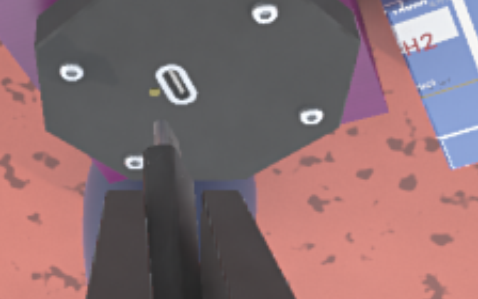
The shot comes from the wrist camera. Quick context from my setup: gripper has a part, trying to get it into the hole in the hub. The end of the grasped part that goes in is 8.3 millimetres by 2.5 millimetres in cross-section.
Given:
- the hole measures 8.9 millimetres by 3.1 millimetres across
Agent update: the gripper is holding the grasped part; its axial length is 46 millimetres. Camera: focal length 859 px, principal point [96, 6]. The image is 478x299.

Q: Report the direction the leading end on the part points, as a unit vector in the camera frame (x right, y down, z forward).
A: [0.02, -0.69, 0.73]
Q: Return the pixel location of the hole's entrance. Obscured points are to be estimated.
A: [176, 84]
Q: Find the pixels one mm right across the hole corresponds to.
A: 5.5
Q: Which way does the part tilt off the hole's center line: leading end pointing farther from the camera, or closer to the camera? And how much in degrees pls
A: 0°
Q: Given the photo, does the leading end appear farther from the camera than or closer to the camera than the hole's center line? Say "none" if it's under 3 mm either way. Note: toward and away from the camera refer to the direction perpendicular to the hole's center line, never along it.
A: none
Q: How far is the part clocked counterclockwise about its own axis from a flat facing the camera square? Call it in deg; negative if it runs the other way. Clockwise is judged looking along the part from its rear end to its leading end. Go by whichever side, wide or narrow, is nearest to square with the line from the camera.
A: 17
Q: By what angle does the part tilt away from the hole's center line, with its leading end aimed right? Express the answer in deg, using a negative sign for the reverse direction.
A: 0
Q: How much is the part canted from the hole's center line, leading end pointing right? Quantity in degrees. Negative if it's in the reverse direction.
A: 0
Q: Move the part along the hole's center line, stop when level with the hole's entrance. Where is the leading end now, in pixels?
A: [164, 86]
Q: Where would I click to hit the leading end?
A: [166, 133]
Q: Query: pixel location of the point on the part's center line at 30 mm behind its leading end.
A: [175, 293]
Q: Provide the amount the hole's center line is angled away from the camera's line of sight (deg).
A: 49°
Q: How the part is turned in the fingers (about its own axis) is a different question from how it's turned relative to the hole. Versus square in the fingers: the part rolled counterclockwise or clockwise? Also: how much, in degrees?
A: Counterclockwise, 21°
